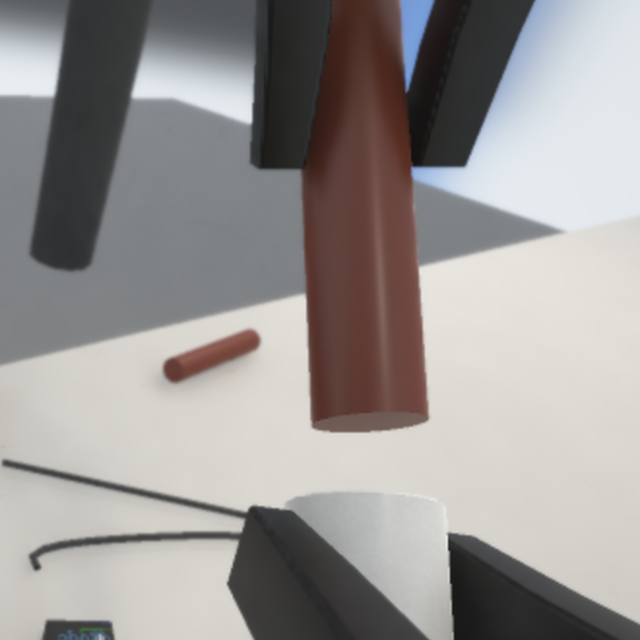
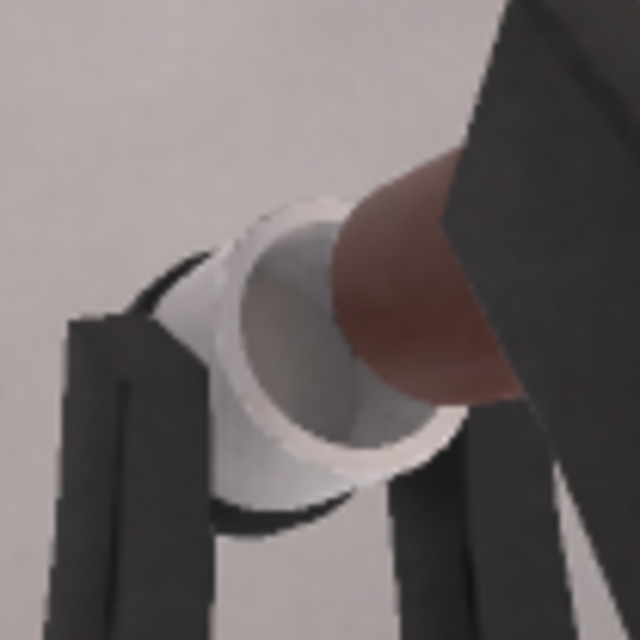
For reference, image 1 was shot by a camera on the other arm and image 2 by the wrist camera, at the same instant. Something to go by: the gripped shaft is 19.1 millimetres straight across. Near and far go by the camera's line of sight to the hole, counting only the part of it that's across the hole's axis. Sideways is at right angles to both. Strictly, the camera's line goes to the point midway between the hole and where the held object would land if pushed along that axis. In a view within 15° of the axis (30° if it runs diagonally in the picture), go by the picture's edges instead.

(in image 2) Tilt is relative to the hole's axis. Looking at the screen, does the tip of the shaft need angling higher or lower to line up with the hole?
Lower
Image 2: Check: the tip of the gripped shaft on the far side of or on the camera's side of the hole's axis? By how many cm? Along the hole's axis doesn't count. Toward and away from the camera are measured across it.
Far side, 0.18 cm
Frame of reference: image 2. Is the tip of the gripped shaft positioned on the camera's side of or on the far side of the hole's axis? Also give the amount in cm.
Far side, 0.18 cm
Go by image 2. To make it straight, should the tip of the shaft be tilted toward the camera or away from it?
The tip should be tilted 7° toward the camera.
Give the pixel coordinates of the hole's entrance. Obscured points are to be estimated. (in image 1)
(360, 505)
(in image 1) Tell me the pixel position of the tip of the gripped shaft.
(367, 423)
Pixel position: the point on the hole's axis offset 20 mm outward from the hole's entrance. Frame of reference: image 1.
(357, 400)
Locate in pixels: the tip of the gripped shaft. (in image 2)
(441, 288)
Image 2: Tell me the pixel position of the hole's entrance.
(347, 332)
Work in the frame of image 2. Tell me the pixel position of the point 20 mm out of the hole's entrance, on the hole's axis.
(442, 279)
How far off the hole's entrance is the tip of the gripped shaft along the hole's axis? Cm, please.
1.58 cm
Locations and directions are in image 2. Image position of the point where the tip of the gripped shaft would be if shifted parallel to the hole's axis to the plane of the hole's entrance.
(366, 329)
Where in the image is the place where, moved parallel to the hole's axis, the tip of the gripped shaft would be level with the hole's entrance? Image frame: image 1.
(369, 506)
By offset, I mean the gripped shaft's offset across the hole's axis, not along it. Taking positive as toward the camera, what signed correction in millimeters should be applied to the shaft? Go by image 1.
+1.1 mm
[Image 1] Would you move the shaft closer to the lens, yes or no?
Yes
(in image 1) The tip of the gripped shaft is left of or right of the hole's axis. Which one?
Right
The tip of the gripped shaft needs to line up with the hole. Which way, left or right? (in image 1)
Left
